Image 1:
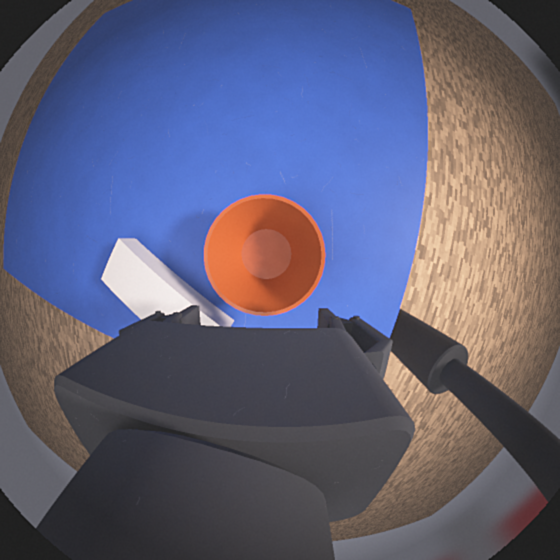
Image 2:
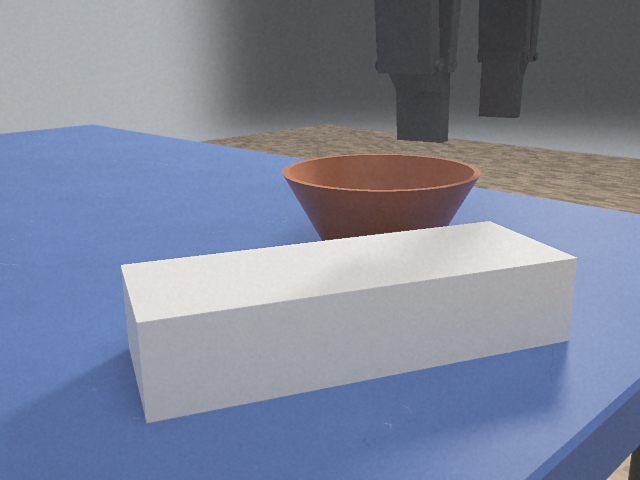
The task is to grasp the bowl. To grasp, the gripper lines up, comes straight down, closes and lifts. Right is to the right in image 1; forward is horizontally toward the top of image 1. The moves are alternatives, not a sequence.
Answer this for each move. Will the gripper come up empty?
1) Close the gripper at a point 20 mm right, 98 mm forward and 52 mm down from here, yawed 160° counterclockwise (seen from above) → Yes
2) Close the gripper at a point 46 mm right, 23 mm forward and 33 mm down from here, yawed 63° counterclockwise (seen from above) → Yes
